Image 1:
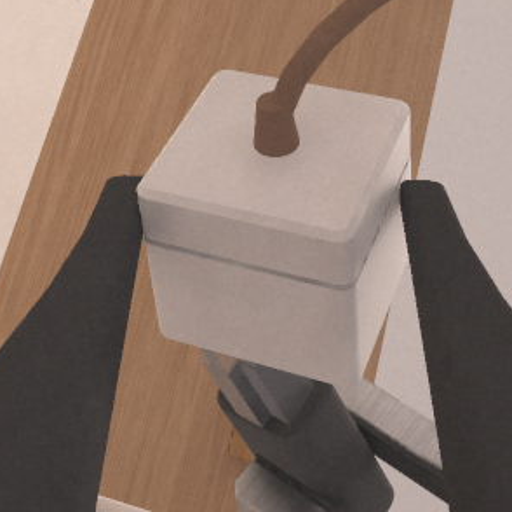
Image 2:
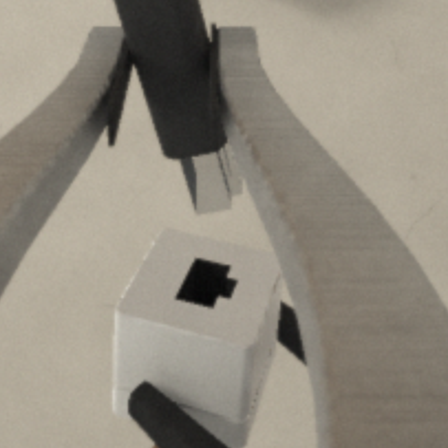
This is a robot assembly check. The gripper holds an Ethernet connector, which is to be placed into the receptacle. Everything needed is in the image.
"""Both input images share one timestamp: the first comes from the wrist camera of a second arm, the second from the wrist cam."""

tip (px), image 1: (235, 332)
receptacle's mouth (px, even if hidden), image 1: (288, 288)
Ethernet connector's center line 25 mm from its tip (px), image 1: (294, 424)
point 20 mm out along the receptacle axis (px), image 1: (297, 393)
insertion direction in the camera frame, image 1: [-0.10, -0.85, -0.52]
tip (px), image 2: (213, 191)
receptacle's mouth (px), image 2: (203, 282)
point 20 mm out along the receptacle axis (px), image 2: (210, 189)
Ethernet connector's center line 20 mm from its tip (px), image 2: (189, 106)
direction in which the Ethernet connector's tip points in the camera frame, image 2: [0.21, 0.85, 0.48]
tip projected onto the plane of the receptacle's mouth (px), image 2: (209, 249)
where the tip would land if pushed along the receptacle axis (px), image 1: (227, 263)
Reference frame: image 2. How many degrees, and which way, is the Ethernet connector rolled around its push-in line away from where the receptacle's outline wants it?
17.2° counterclockwise.
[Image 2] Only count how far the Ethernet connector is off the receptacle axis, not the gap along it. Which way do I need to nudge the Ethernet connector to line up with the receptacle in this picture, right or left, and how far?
Left, 0.7 mm
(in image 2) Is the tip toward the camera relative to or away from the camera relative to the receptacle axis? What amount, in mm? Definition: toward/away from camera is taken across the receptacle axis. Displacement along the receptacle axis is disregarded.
away, 9.4 mm
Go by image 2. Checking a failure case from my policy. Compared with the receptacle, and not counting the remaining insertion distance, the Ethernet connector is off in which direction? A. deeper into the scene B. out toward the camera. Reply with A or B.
A
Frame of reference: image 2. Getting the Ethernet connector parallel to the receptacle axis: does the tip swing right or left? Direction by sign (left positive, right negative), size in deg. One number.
15.5
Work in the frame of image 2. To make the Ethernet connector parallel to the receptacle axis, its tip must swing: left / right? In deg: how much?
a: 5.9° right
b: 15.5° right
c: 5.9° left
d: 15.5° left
d
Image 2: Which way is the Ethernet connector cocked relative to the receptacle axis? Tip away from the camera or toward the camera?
away
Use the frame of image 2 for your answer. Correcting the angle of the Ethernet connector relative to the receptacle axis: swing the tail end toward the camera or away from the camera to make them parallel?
away
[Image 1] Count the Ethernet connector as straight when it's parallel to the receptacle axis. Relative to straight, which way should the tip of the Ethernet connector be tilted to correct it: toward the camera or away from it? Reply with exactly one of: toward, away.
away
